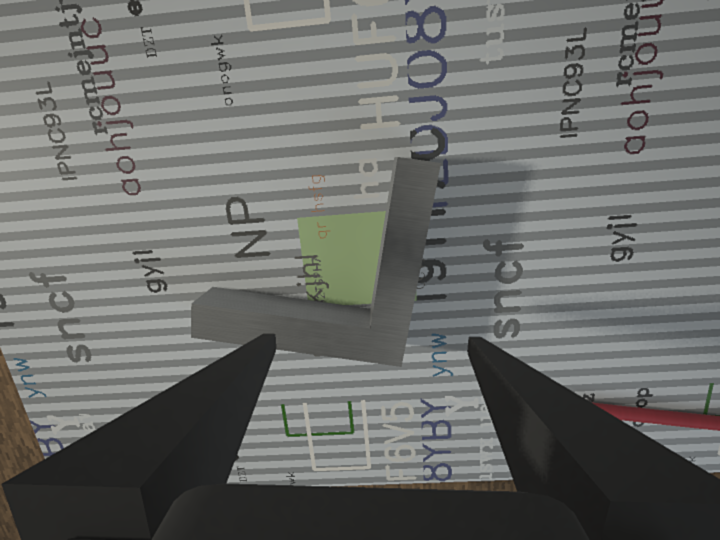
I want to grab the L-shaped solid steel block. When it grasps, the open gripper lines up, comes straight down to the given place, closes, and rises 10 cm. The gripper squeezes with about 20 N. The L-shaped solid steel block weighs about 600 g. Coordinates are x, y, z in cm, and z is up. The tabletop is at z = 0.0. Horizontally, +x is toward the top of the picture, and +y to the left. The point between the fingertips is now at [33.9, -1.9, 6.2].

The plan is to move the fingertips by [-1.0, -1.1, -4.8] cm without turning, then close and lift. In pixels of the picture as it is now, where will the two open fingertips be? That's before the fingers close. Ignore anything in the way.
[322, 314] and [463, 316]

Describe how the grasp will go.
A finger hits the L-shaped solid steel block on the way in.
